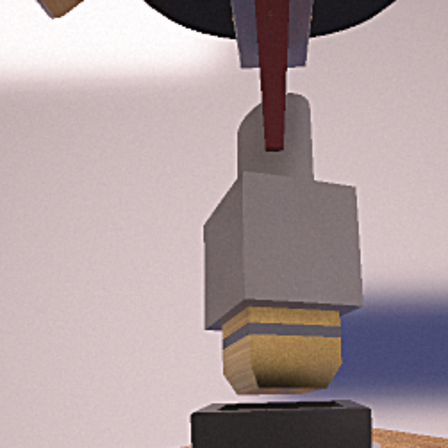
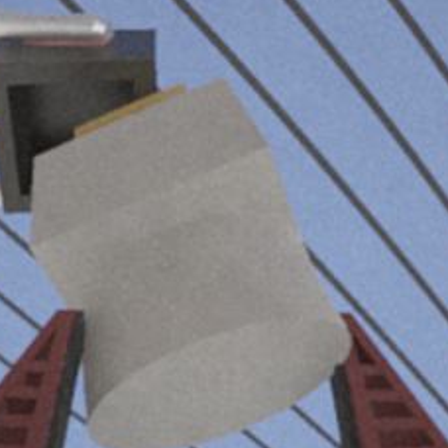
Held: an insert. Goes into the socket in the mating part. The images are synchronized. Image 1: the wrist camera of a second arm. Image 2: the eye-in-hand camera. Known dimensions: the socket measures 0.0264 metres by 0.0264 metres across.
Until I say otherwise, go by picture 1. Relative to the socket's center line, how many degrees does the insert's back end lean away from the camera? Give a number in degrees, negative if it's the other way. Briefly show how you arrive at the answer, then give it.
Tip at x=280, y=391
50 mm back along its center line: x=274, y=204
If it were straight, that would be at x=275, y=197
The difference has a component of 6.1 px farther from the camera
At about 1.05 px/mm, that's 6.1 / 1.05 = 5.8 mm
Its back end leans asin(5.8 / 50) = 7° that way, so its tip points closer to the camera
=> 7

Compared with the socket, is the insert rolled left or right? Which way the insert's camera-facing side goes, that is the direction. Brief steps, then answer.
Across its tip, its midline runs from x=247, y=391 to x=312, y=391
Matched to the socket, that would run from x=245, y=393 to x=315, y=390
So it's rolled about 21° right
=> right

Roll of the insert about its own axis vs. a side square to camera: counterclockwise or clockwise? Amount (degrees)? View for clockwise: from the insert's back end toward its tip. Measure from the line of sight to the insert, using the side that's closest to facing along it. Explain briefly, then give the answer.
Across its tip, its midline runs from x=247, y=391 to x=312, y=391
Square to the camera, that would run from x=245, y=393 to x=315, y=390
So it's rolled about 21° counterclockwise
=> 21° counterclockwise

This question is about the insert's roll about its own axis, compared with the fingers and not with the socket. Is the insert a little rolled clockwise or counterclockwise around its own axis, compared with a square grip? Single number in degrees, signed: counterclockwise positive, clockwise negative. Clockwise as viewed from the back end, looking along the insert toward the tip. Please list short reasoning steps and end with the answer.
Across its tip, its midline runs from x=247, y=391 to x=312, y=391
Square in the fingers, that would run from x=245, y=393 to x=315, y=390
So it's rolled about 21° counterclockwise
=> 21

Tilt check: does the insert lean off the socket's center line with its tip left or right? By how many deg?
0°

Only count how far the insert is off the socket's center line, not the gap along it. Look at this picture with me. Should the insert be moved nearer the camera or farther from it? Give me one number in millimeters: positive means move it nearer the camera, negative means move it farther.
+15.8 mm
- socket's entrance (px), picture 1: x=280, y=405
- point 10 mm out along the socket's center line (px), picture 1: x=279, y=360
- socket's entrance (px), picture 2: x=73, y=139
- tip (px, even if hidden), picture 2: x=147, y=142
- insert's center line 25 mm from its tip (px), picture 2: x=163, y=197
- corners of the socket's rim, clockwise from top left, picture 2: x=6, y=85, x=133, y=79, x=137, y=191, x=20, y=196
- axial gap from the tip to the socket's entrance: 2.6 mm
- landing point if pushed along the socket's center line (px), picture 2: x=147, y=137
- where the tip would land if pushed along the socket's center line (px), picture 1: x=280, y=401
